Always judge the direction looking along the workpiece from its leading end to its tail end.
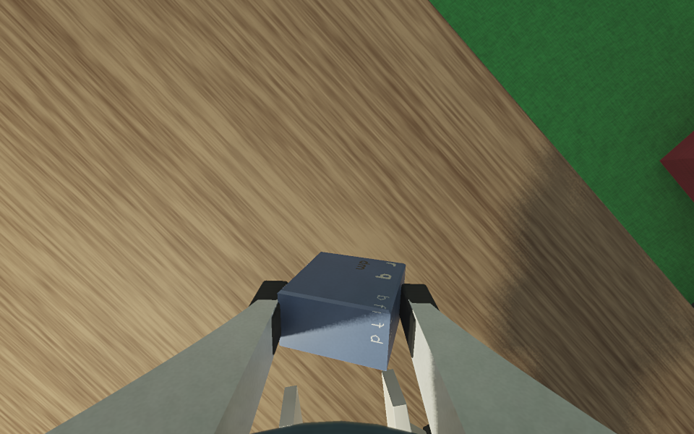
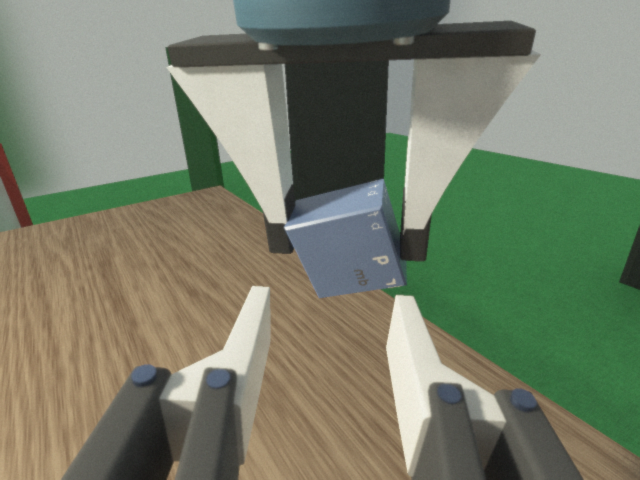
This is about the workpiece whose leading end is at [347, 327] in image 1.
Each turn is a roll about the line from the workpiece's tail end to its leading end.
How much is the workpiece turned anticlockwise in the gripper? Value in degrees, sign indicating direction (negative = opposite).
17
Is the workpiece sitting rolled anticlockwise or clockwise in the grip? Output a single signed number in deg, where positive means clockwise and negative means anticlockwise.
-17
